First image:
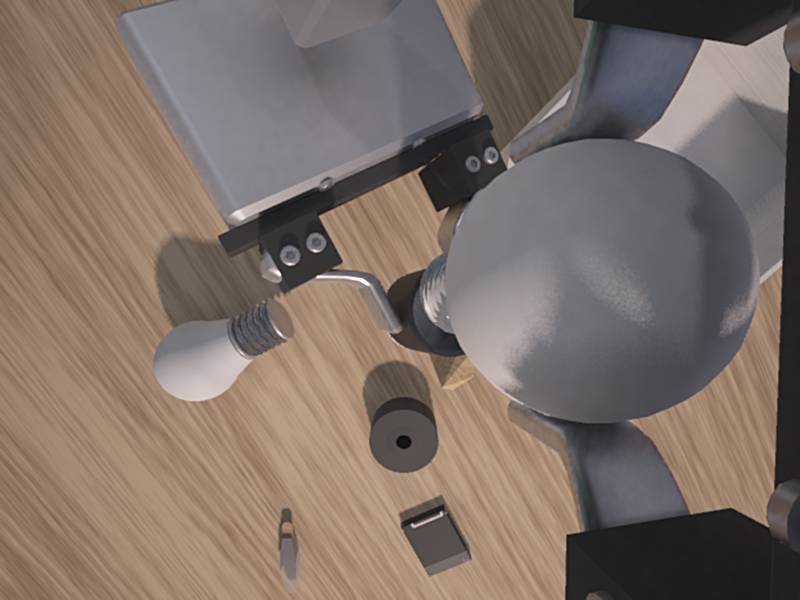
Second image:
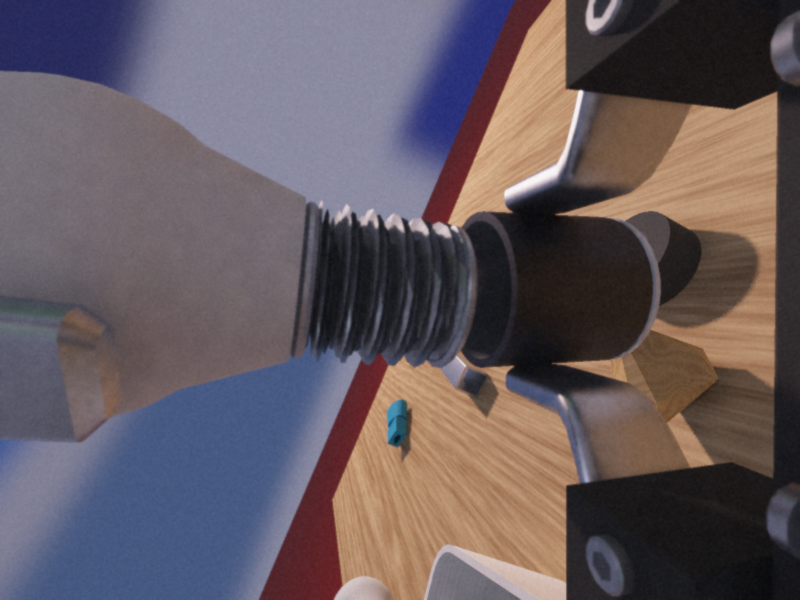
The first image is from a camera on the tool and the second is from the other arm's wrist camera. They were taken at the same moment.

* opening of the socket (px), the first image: [451, 309]
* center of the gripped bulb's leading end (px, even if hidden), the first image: [459, 291]
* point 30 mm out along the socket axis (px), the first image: [506, 307]
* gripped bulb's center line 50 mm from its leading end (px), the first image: [562, 284]
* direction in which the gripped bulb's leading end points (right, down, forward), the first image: [-0.23, 0.01, 0.97]
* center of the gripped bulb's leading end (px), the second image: [446, 296]
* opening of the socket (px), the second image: [475, 290]
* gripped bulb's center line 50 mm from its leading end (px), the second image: [125, 260]
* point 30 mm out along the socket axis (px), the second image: [321, 291]
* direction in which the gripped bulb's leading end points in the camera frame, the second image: [0.96, 0.10, 0.28]
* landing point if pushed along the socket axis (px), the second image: [489, 295]
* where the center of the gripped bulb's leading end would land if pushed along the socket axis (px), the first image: [446, 293]

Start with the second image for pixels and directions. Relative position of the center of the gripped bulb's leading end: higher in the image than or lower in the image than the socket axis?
lower

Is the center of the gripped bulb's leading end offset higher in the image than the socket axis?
no

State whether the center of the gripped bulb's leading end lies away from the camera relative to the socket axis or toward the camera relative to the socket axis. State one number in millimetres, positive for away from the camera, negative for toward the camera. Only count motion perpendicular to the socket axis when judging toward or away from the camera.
-5.6

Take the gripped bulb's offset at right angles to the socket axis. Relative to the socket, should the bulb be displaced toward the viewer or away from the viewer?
Away from the viewer

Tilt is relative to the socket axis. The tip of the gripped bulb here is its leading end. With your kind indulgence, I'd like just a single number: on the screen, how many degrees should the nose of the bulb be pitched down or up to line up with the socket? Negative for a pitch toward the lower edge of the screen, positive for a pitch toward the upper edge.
+7°

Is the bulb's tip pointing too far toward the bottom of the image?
Yes

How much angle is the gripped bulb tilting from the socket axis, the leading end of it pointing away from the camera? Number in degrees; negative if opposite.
1

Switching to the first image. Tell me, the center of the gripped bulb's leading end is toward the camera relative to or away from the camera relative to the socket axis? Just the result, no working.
toward

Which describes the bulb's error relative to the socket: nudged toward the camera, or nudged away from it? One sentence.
It's nudged toward the camera.
